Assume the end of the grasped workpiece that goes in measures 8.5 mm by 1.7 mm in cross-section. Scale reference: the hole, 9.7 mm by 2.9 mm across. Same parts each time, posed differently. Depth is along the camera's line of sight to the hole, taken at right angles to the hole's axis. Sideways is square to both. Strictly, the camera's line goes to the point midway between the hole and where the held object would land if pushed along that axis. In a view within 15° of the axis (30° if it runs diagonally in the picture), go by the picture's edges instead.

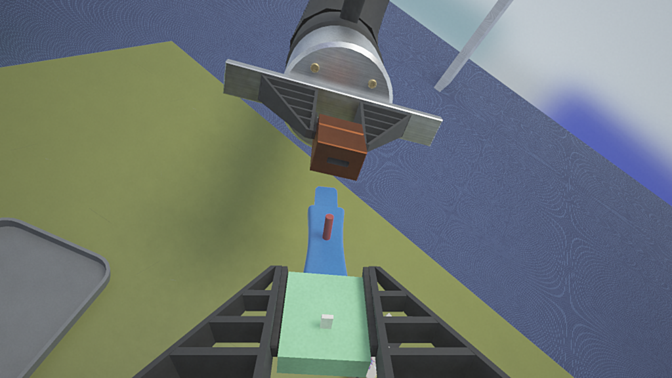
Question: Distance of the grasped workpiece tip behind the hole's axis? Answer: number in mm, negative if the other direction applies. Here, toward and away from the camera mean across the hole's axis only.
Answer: +2.9
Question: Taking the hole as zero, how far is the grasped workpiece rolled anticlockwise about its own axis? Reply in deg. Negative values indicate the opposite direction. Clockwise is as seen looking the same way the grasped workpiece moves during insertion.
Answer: +8
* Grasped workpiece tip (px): [326, 188]
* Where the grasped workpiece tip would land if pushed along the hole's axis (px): [326, 168]
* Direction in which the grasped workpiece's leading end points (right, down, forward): [-0.02, -0.57, 0.82]

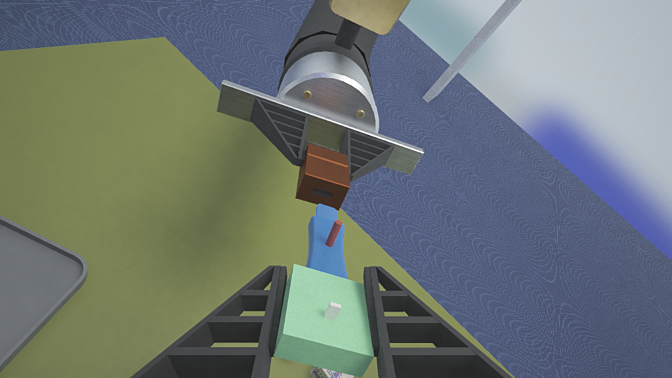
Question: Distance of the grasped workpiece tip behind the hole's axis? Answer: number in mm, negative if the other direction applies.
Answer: -5.2
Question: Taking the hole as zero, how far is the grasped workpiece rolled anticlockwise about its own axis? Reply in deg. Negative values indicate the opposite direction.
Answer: 0
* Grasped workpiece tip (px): [326, 207]
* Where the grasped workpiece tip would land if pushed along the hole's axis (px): [326, 183]
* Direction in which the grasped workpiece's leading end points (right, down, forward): [-0.02, -0.41, 0.91]

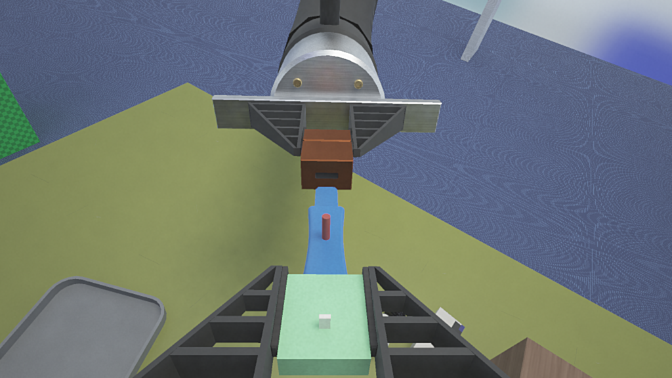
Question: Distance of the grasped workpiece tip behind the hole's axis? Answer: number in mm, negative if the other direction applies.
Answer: 0.0
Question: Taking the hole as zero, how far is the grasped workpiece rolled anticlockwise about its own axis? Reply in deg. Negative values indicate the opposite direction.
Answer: 0
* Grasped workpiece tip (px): [326, 188]
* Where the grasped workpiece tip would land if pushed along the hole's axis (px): [326, 175]
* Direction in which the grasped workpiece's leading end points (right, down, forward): [-0.02, -0.57, 0.82]

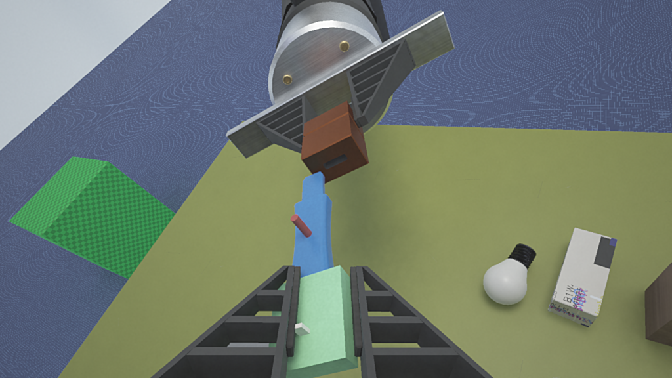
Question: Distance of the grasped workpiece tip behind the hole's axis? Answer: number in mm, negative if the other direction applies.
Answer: +5.3
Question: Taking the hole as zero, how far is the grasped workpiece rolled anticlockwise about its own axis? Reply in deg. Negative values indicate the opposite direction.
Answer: -3
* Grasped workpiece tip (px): [313, 175]
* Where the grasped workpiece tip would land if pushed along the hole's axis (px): [313, 173]
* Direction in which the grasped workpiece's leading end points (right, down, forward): [-0.04, -0.68, 0.74]

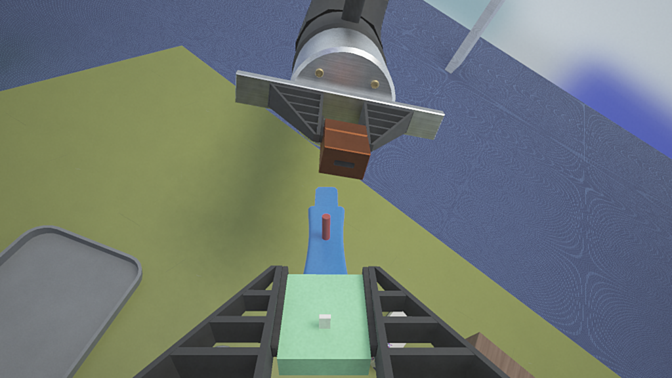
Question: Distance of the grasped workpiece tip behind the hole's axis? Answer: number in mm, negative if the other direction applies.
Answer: -4.7
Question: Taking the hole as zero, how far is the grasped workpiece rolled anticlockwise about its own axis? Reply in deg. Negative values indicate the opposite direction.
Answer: +10
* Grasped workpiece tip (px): [326, 188]
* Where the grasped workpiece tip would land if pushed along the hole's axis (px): [327, 155]
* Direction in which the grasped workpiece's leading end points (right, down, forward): [-0.02, -0.57, 0.82]

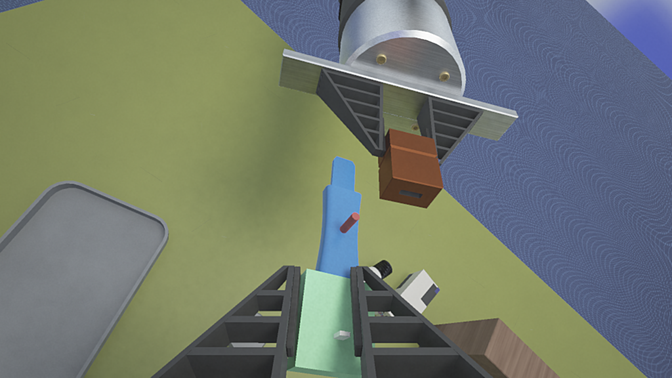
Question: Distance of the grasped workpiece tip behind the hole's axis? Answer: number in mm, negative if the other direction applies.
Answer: -21.8
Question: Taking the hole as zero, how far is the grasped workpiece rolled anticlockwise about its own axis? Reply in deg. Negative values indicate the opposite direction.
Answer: -9
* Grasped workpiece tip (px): [344, 159]
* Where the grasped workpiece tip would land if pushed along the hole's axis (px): [344, 159]
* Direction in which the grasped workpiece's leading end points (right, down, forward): [0.06, -0.79, 0.61]

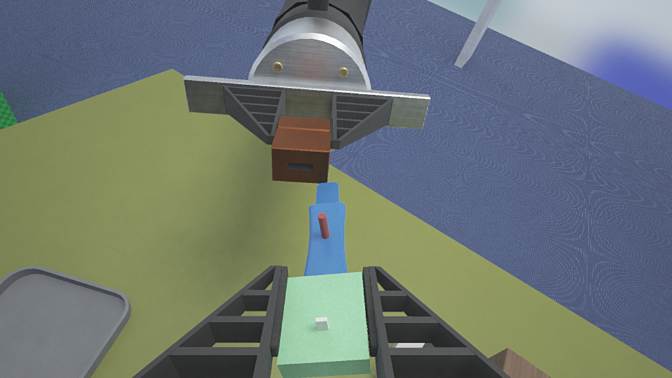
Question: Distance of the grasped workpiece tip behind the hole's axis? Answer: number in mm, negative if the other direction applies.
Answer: +6.8
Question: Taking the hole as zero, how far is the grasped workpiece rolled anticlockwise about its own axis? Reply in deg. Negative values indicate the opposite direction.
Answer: +11
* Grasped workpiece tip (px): [327, 183]
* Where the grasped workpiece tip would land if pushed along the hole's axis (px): [327, 183]
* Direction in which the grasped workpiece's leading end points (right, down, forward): [-0.01, -0.61, 0.79]

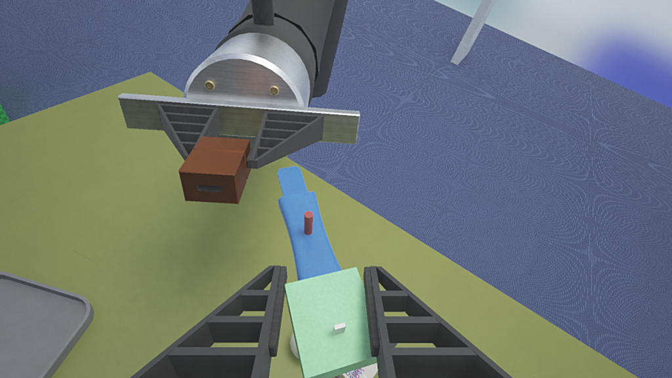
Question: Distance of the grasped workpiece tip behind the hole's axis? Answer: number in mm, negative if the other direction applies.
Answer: -23.9
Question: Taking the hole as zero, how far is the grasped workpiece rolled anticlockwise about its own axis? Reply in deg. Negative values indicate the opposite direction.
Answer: +2
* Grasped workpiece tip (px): [288, 168]
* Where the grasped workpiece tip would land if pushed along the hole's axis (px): [288, 163]
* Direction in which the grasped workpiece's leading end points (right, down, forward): [-0.29, -0.72, 0.63]
